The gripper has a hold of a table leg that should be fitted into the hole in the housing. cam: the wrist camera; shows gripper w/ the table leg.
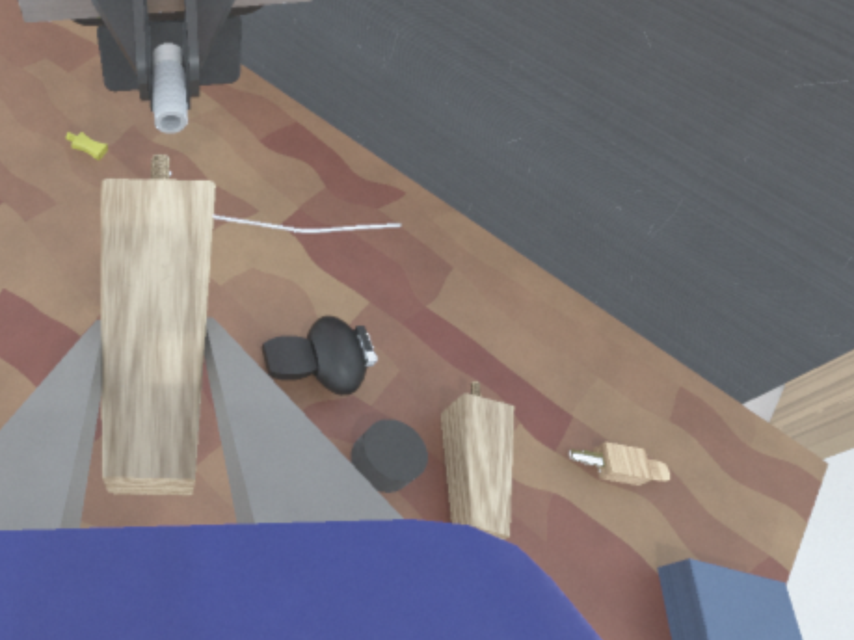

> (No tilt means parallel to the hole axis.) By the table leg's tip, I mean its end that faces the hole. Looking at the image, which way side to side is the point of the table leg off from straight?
Right

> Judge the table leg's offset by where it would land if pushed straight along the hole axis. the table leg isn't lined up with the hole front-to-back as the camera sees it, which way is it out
back, away from the camera

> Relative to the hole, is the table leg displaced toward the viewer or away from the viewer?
Away from the viewer

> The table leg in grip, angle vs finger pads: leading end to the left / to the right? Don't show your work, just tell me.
right

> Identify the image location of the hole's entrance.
(170, 122)

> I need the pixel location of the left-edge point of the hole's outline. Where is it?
(160, 123)

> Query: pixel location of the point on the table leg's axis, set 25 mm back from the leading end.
(158, 226)

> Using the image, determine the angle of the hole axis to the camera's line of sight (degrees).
47

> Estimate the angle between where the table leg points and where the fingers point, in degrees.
46

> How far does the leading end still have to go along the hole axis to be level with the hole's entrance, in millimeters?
12.8 mm

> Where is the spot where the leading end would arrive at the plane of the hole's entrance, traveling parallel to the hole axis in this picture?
(159, 128)

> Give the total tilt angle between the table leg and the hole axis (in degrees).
3
